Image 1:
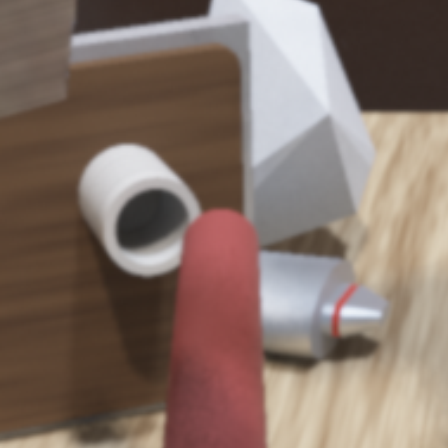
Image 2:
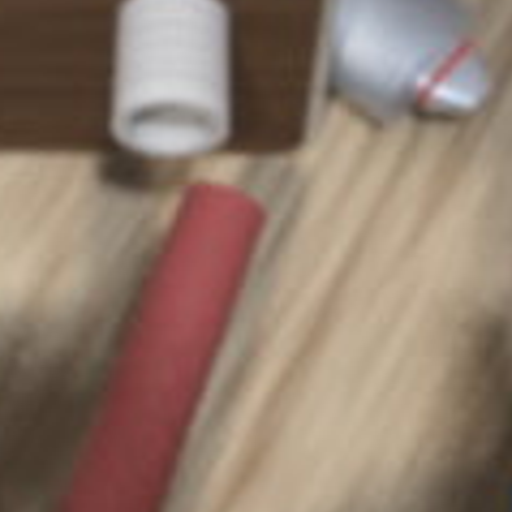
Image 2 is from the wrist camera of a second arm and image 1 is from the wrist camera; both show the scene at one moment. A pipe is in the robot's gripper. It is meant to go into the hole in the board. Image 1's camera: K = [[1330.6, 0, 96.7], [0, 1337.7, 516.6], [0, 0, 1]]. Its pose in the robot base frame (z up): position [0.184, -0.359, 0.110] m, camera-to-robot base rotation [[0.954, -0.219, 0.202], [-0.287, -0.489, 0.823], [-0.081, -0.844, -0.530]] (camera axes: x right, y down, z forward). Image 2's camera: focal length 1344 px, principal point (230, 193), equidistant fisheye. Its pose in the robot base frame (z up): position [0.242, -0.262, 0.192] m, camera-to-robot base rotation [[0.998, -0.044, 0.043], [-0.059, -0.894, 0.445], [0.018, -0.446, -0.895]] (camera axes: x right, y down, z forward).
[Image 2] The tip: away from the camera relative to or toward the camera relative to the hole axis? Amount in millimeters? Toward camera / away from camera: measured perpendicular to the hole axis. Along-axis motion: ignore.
0.5 mm away
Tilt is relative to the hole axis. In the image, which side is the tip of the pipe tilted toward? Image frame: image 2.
Right
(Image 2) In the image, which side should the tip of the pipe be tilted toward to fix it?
Left
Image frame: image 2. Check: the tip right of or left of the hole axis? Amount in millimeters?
7.1 mm right
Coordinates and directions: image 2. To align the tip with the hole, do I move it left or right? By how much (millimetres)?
7.1 mm left
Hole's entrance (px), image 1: (152, 226)
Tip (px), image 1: (220, 246)
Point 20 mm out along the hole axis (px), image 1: (191, 274)
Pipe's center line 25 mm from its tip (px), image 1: (218, 316)
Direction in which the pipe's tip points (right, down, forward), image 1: [0.09, -0.52, 0.85]
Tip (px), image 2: (225, 205)
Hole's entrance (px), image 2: (170, 128)
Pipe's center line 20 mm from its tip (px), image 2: (172, 346)
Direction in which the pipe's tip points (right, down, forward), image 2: [0.32, -0.84, 0.44]
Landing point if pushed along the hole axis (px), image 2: (225, 131)
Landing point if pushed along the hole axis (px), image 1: (198, 223)
